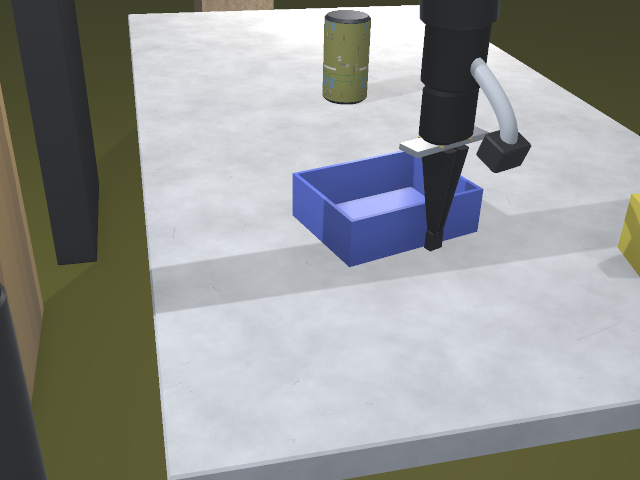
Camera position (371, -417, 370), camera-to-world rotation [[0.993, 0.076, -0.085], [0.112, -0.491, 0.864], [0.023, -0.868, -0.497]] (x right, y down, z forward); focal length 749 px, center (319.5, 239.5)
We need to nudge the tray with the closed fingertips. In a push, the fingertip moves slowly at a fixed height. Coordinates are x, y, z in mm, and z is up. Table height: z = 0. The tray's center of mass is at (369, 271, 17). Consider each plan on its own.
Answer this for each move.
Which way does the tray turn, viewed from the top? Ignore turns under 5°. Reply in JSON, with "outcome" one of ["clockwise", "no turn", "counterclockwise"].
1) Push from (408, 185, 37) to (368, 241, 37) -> {"outcome": "clockwise"}
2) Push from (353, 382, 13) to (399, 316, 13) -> {"outcome": "clockwise"}
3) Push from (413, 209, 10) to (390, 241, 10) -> {"outcome": "no turn"}
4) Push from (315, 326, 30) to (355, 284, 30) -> {"outcome": "no turn"}
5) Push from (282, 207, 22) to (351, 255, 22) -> {"outcome": "no turn"}
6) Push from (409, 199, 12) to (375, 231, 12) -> {"outcome": "clockwise"}
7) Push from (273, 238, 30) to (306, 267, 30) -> {"outcome": "clockwise"}
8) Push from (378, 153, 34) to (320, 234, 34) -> {"outcome": "clockwise"}
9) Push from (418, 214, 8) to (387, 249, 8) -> {"outcome": "no turn"}
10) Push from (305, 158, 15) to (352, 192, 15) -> {"outcome": "counterclockwise"}
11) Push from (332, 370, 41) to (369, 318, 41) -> {"outcome": "clockwise"}
